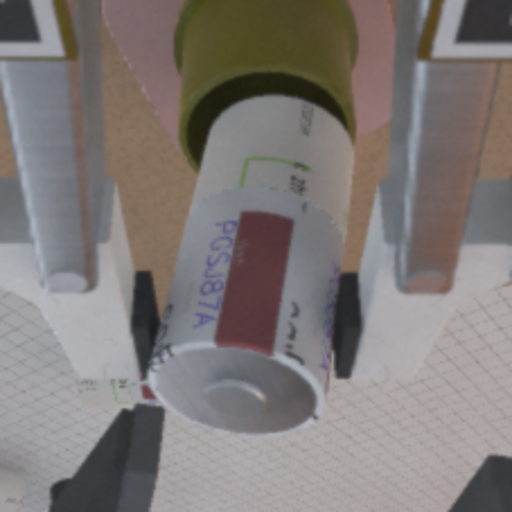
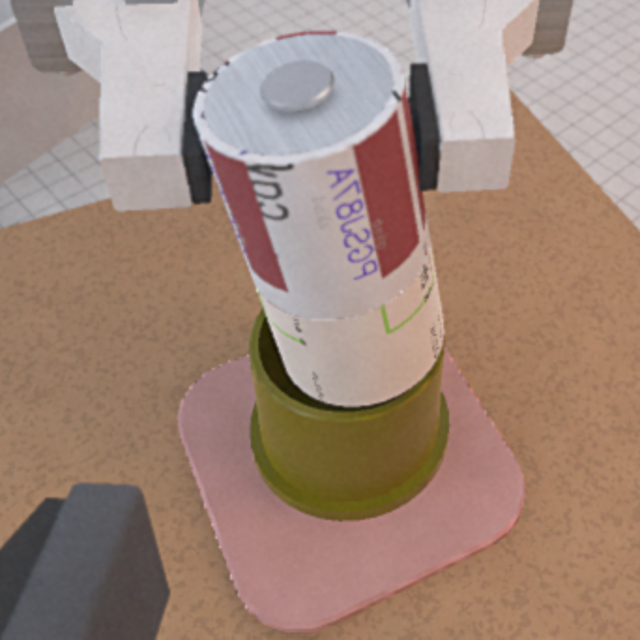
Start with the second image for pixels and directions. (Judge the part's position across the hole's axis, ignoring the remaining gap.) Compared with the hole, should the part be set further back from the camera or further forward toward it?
Further back
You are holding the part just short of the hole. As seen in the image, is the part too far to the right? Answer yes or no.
Yes
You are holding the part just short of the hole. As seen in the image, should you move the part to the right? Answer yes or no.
No
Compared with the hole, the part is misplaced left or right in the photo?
Right
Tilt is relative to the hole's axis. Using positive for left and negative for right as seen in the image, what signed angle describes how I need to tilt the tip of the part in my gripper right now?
8°
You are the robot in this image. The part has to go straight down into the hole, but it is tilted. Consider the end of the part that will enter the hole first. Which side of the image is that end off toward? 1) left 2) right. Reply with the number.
2
